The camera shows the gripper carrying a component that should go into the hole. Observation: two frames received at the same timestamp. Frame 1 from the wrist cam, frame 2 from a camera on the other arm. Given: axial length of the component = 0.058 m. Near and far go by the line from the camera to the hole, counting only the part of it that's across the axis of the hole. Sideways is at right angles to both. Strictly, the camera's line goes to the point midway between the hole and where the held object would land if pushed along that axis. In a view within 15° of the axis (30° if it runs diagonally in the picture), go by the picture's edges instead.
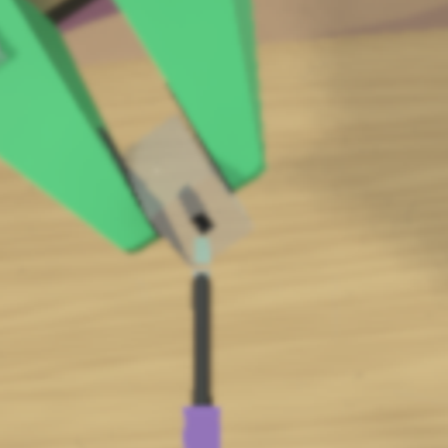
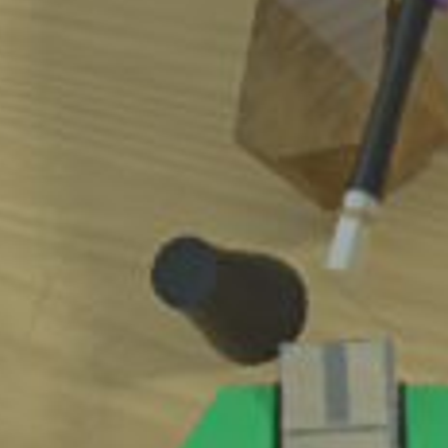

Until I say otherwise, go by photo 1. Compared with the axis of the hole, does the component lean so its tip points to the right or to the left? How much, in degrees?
18° right
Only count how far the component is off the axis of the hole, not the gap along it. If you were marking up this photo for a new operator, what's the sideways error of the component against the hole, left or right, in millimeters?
Left, 1.8 mm
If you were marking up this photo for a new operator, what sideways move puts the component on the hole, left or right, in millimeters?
Right, 1.8 mm
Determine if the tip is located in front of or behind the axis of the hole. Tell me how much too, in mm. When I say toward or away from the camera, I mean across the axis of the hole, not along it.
1.9 mm in front
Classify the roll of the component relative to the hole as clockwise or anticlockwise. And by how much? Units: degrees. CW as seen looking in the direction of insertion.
Can't tell exactly from this view: probably between 56° clockwise and 14° clockwise. A closer look or another angle would help.
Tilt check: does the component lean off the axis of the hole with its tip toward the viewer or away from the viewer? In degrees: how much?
5° toward
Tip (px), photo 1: [201, 245]
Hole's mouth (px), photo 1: [202, 223]
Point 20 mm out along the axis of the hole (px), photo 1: [236, 289]
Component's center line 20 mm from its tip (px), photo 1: [202, 338]
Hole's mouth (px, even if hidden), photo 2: [333, 342]
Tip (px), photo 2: [342, 272]
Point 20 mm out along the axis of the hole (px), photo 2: [325, 178]
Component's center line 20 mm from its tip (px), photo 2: [385, 115]
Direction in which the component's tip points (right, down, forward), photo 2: [-0.27, 0.96, -0.06]
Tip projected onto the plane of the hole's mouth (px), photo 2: [346, 341]
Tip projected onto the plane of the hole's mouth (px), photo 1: [189, 220]
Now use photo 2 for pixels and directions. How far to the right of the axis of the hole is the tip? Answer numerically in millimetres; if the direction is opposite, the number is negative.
1.5
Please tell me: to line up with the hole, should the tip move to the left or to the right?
Left
